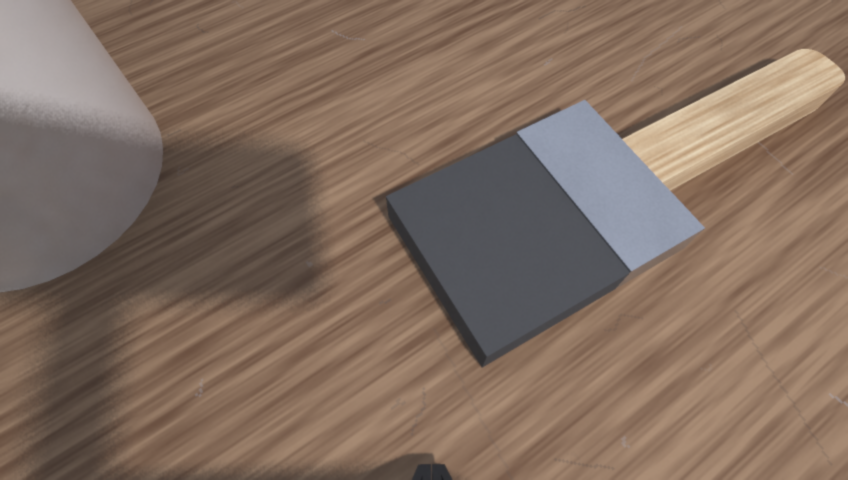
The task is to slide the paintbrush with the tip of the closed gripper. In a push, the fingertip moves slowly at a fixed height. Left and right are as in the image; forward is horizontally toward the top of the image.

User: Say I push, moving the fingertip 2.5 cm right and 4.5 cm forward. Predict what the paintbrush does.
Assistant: It slides along with almost no turn.
